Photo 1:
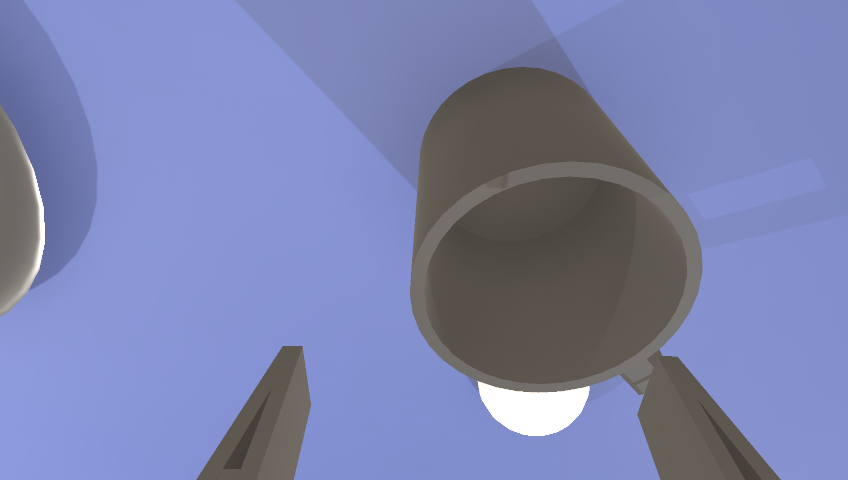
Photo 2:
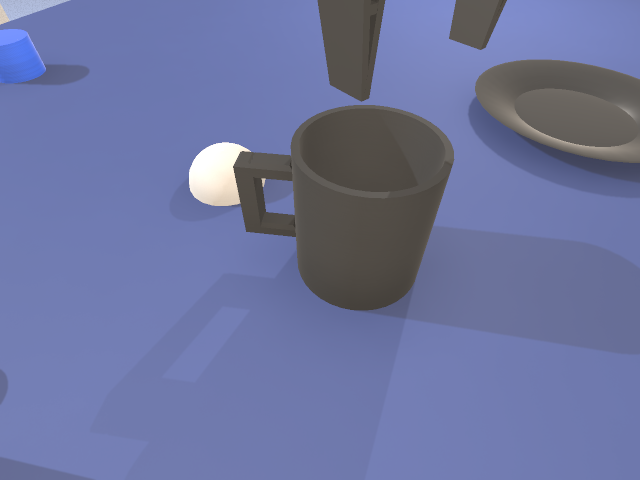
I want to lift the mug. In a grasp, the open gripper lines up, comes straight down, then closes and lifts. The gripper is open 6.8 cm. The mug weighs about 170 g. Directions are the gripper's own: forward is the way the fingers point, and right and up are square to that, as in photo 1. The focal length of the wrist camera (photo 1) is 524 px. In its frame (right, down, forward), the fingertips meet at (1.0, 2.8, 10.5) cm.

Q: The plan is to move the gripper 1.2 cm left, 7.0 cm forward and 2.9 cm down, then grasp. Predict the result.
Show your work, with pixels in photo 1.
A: Open fingertips: (324, 283) and (522, 288)
Their height above the table: 3.7 cm
Way in: a finger hits the mug at (556, 381).
Answer: A finger hits the mug on the way in.

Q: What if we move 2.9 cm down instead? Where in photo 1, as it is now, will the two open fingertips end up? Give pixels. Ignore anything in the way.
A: (320, 465) and (616, 474)

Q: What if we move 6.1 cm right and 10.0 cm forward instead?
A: (533, 172) and (723, 177)

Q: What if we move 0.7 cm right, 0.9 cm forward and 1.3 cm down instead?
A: (353, 389) and (651, 398)
